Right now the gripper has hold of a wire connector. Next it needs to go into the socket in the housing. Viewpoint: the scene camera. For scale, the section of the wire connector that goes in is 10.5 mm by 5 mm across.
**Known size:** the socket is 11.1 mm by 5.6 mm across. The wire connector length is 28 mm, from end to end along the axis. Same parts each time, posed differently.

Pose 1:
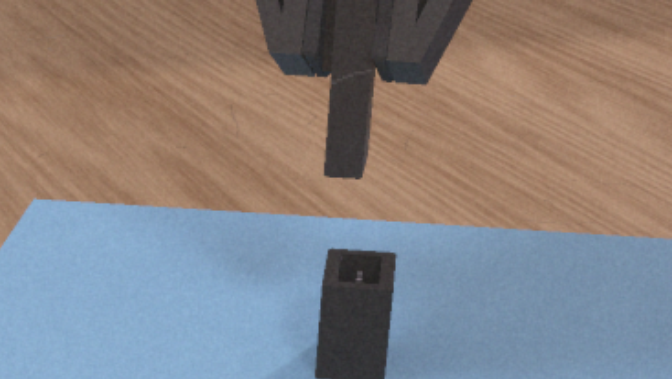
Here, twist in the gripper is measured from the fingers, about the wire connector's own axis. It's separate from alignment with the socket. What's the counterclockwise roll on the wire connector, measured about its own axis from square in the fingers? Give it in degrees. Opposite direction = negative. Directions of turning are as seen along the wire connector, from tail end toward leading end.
3
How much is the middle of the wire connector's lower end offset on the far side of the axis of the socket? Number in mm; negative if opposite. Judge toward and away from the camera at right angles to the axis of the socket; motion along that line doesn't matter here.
-2.2
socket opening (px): (359, 268)
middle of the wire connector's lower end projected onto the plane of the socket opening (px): (337, 273)

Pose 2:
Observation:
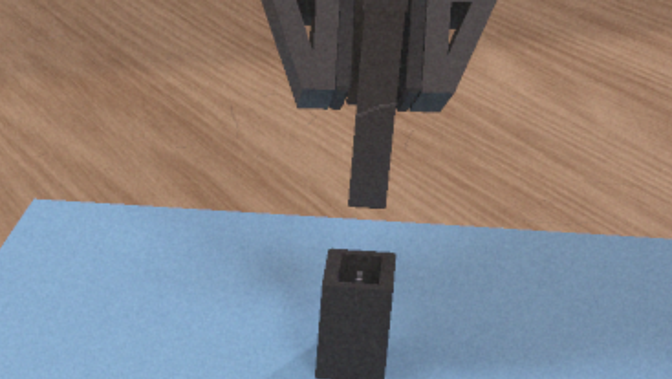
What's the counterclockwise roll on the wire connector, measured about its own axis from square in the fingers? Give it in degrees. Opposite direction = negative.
-5
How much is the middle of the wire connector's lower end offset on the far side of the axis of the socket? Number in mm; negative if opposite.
-0.2
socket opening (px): (359, 268)
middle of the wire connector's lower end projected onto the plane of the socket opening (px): (361, 269)

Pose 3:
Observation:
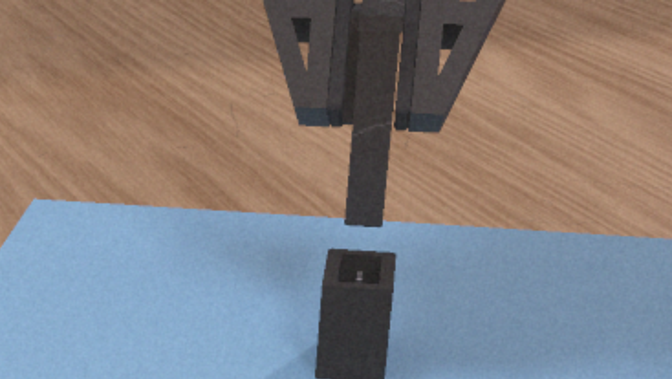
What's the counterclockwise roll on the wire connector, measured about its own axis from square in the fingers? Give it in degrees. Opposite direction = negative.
0
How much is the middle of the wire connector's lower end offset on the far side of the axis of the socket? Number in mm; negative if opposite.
0.0
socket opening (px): (359, 268)
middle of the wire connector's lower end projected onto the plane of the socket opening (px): (359, 268)

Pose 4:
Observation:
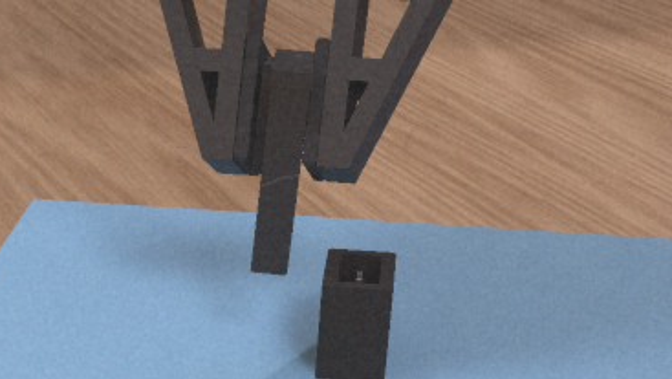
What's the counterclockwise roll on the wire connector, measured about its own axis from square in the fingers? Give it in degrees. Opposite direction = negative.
5
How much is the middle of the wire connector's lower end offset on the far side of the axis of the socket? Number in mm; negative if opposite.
0.1
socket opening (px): (359, 268)
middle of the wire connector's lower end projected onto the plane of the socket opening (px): (270, 263)

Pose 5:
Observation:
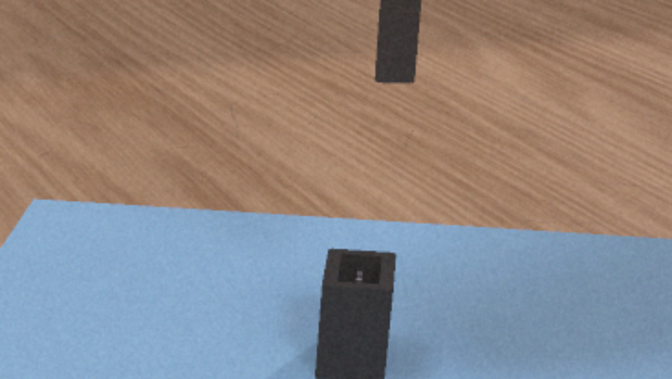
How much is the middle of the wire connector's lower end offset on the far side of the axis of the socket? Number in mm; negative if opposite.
-1.5
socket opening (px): (359, 268)
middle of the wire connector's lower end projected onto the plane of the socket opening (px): (375, 273)

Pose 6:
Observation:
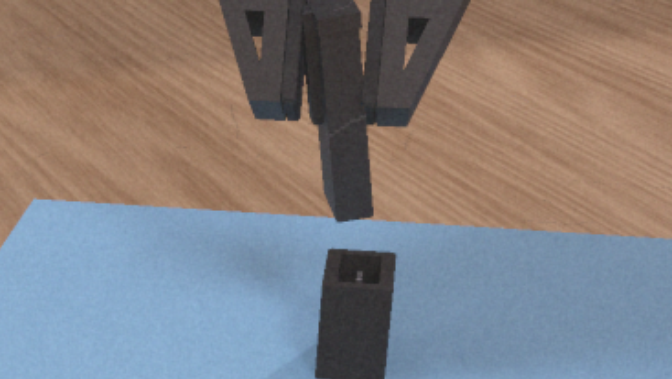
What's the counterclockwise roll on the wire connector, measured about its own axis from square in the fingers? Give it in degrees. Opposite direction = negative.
13
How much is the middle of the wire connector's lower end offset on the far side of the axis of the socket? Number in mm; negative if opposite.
0.1
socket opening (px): (359, 268)
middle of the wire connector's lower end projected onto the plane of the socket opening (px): (343, 267)

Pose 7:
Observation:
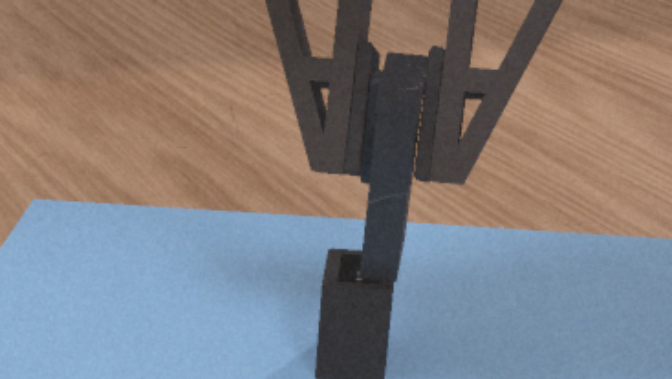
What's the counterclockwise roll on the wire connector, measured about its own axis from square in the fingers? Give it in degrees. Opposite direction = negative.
0
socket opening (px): (359, 268)
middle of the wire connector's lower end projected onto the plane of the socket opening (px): (381, 270)

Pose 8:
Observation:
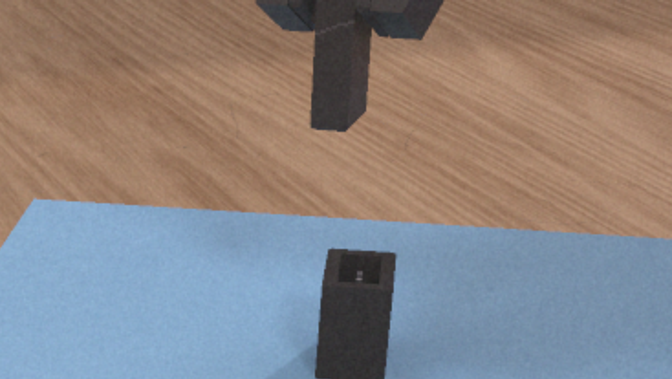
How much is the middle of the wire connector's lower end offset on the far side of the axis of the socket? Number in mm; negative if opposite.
1.4
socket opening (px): (359, 268)
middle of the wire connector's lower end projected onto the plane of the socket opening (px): (327, 263)
